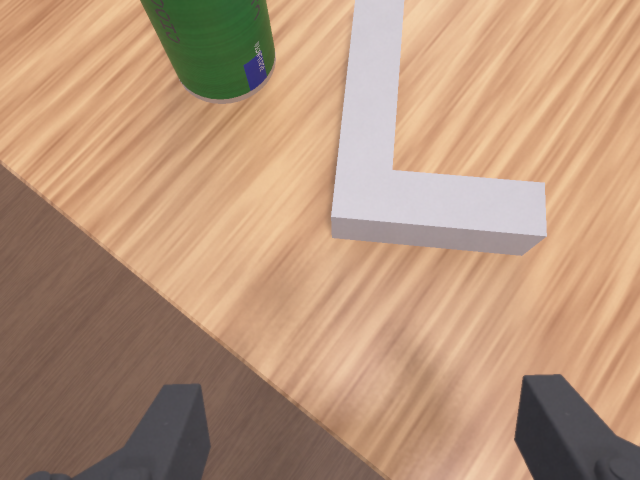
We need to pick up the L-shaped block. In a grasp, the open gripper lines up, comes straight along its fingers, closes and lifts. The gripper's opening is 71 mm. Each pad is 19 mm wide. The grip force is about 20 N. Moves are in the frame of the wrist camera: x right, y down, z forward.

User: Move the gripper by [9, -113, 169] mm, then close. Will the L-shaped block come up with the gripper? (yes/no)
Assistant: yes

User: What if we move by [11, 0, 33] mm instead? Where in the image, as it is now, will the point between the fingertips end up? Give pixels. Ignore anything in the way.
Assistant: [388, 373]

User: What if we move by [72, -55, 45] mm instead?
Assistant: [572, 191]

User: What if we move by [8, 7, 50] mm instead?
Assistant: [372, 378]
